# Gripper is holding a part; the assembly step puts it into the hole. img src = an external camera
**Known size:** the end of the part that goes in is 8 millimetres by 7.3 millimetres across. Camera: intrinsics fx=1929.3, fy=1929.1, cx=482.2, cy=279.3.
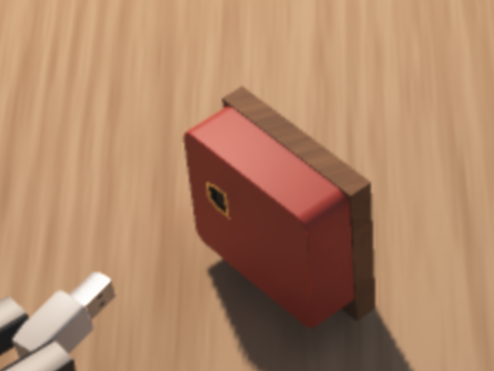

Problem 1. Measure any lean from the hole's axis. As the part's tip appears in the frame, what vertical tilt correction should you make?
Tip tilted down
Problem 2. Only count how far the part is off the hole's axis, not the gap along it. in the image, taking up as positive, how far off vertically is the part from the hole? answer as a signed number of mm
-3.0 mm
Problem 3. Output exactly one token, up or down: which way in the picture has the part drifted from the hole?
down
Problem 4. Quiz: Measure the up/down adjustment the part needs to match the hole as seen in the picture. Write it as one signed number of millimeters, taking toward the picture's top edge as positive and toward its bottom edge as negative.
+3.0 mm
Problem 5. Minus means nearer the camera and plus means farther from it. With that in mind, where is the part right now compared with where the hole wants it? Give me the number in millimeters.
-6.2 mm
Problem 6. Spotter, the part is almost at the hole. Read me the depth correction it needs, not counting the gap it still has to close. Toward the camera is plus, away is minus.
-6.2 mm
